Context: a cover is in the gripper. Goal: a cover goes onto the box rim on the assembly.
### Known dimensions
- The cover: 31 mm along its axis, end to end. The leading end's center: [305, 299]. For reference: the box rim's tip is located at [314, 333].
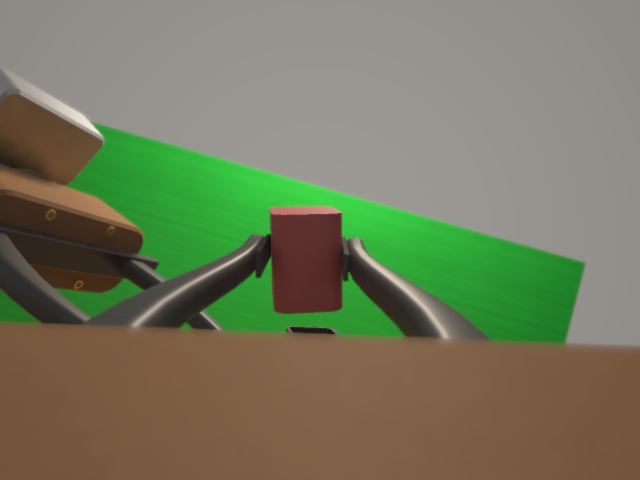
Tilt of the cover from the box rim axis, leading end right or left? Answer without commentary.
right

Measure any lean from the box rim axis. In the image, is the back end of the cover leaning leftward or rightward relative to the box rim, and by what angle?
Leftward, 4.7°

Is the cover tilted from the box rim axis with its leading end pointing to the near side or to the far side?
far side

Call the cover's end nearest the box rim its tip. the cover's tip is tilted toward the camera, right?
no

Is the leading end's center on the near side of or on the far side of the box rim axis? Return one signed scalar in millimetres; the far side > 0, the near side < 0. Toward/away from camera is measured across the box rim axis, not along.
-2.9

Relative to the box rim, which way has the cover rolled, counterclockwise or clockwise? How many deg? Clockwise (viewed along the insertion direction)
clockwise, 2.8°

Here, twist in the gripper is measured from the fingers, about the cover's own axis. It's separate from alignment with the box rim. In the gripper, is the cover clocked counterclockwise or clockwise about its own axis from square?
counterclockwise

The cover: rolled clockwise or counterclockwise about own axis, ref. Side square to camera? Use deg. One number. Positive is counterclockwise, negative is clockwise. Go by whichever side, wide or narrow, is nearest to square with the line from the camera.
+4.9
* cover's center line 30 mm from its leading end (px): [303, 211]
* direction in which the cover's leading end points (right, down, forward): [0.01, 0.99, 0.14]
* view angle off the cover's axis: 74.8°

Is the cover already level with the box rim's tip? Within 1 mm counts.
no
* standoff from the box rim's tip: 11.7 mm
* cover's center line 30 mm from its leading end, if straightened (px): [311, 211]
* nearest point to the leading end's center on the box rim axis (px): [317, 299]
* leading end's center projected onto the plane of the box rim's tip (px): [302, 334]
